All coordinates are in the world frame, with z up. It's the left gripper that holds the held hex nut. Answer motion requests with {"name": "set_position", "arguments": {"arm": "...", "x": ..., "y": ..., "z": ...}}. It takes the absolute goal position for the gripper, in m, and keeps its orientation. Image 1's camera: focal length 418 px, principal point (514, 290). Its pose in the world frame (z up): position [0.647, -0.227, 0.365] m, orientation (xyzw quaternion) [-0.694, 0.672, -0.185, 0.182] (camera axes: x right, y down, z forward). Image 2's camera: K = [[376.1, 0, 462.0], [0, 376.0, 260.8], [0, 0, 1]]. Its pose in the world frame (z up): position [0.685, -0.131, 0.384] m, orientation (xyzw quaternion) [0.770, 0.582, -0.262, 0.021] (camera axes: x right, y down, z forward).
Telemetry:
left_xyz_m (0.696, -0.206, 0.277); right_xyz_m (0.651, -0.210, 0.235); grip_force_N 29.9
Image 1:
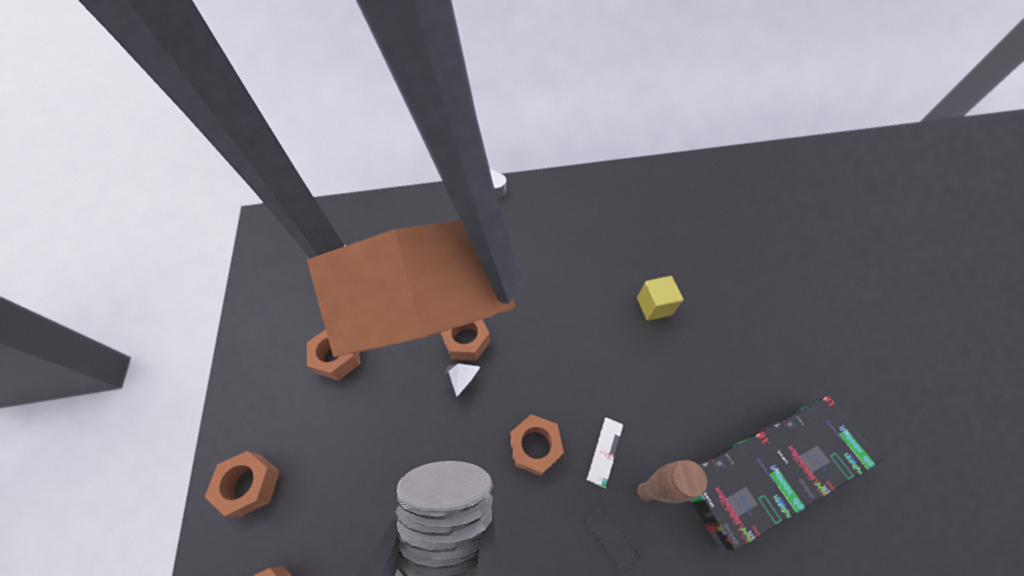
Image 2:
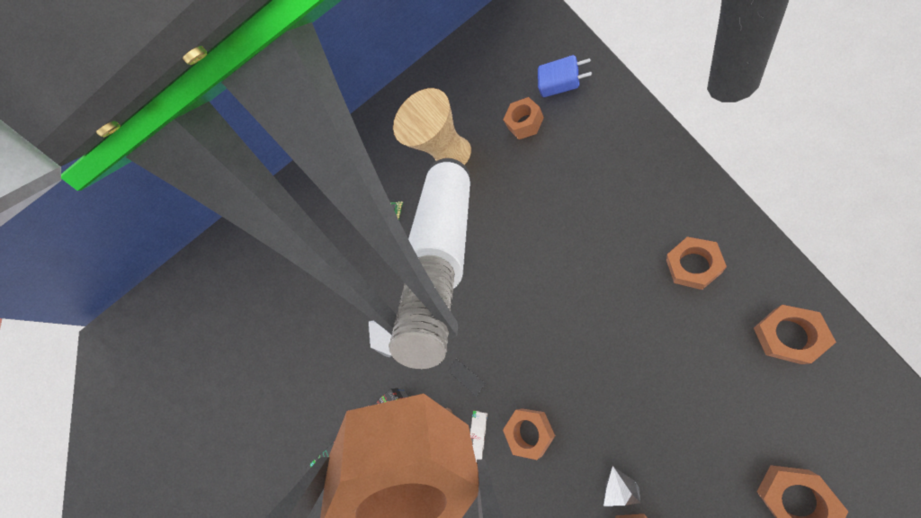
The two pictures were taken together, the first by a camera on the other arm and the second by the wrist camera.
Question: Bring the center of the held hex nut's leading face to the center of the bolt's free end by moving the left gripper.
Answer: {"name": "set_position", "arguments": {"arm": "left", "x": 0.666, "y": -0.210, "z": 0.253}}
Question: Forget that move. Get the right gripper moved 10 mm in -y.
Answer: {"name": "set_position", "arguments": {"arm": "right", "x": 0.651, "y": -0.220, "z": 0.235}}
